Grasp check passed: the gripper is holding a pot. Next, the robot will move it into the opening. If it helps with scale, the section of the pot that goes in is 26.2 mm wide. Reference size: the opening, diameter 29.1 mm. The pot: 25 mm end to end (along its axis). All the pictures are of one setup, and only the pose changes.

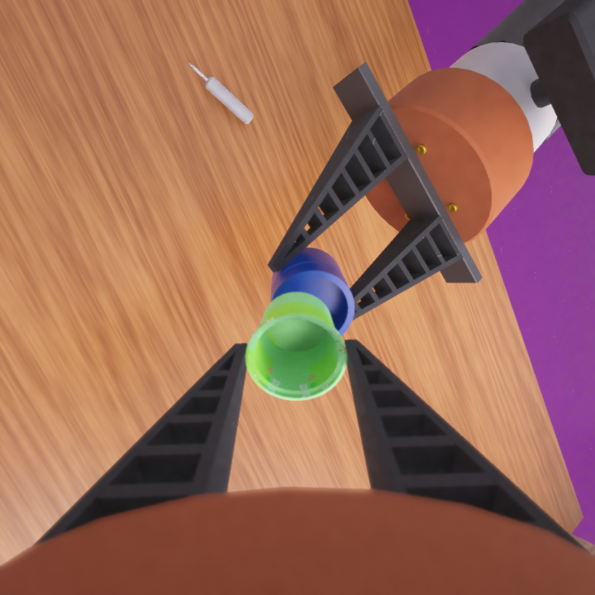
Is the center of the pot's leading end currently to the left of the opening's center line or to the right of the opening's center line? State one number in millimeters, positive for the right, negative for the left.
-6.8
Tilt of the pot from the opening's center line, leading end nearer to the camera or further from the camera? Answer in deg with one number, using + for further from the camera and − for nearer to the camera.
-2
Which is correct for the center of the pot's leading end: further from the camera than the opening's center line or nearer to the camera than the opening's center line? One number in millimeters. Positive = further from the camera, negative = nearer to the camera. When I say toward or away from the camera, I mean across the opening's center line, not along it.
-1.0
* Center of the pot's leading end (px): (297, 323)
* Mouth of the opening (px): (312, 310)
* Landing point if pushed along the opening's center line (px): (295, 311)

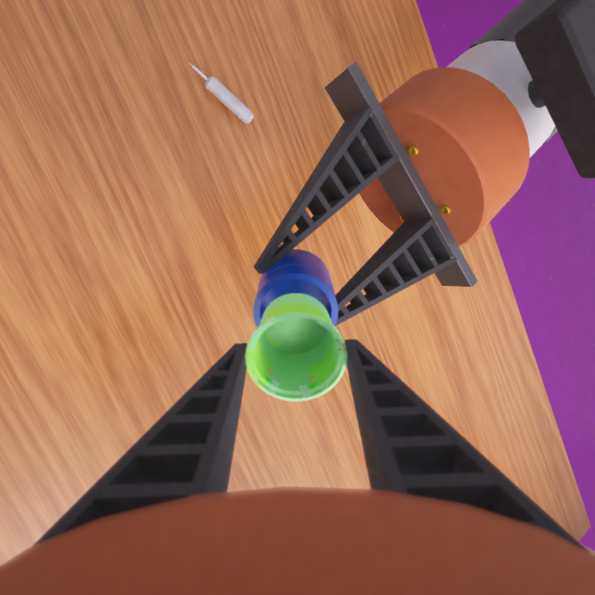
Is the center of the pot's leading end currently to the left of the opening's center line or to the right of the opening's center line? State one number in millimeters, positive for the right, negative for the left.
0.0
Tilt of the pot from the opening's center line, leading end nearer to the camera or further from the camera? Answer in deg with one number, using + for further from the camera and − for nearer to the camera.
0
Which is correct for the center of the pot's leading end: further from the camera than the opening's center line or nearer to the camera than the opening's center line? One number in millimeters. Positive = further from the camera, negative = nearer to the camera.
0.0
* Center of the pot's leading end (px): (295, 324)
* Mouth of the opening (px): (295, 313)
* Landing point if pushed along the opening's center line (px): (295, 313)

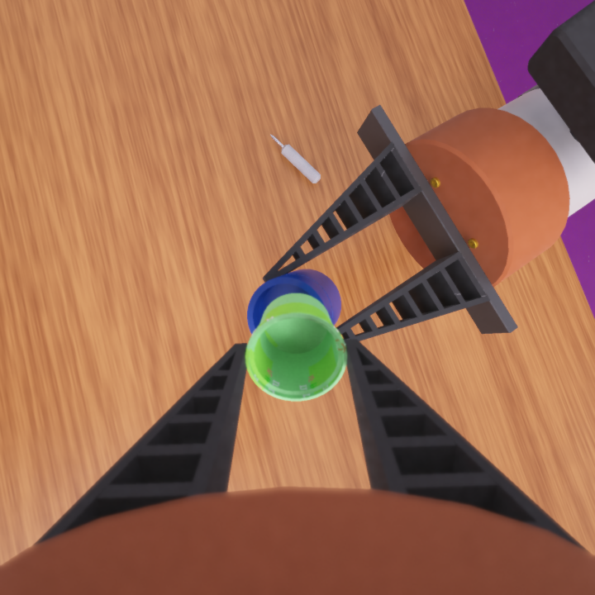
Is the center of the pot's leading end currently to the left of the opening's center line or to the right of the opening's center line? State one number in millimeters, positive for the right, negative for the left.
+7.3
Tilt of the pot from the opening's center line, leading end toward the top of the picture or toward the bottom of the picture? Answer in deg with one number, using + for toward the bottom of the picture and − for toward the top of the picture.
-13
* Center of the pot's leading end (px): (295, 324)
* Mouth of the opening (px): (285, 318)
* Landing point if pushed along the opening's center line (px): (303, 319)

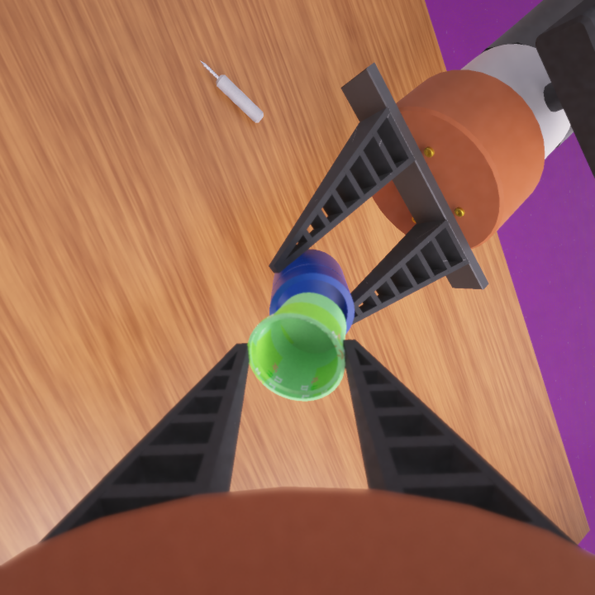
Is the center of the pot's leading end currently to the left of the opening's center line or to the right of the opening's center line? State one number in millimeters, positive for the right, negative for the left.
-0.4
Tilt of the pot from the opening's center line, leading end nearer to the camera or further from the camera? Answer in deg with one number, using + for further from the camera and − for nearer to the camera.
0
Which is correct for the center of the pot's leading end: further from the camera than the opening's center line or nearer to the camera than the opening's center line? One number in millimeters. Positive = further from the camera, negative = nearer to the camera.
-0.4
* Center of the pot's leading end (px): (311, 324)
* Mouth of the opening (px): (311, 313)
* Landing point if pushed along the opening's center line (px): (310, 312)
